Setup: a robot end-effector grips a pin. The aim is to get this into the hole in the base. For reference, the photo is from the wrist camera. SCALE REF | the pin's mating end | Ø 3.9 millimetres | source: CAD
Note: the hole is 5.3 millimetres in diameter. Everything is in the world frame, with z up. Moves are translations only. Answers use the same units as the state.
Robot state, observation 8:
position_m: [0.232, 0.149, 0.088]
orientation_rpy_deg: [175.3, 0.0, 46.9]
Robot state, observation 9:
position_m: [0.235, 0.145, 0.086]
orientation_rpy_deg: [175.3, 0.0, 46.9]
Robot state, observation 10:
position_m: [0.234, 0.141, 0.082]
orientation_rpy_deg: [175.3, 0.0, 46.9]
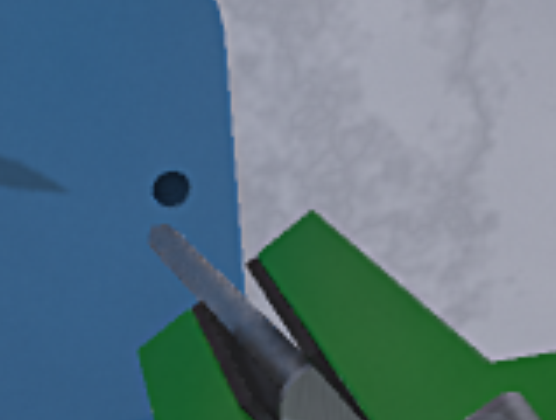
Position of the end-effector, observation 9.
[0.235, 0.145, 0.086]

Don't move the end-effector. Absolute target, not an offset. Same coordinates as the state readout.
[0.234, 0.141, 0.082]
